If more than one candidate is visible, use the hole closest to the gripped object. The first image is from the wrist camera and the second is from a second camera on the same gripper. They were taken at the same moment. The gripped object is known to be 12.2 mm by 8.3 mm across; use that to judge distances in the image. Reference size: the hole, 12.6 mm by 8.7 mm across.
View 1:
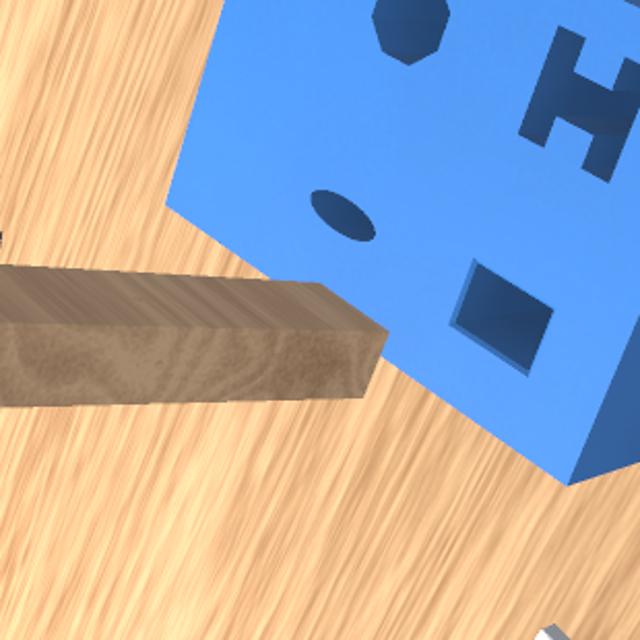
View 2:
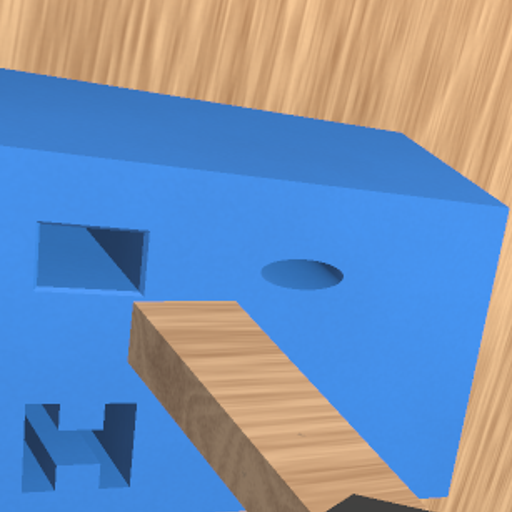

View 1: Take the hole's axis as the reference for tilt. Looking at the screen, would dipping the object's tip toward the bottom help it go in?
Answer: No
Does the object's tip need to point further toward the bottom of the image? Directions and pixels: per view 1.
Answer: No
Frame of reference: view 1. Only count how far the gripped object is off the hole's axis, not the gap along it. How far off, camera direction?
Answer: 3.0 mm too far from the camera.
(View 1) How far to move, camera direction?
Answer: 3.0 mm toward the camera.
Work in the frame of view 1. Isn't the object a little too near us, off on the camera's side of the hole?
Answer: No
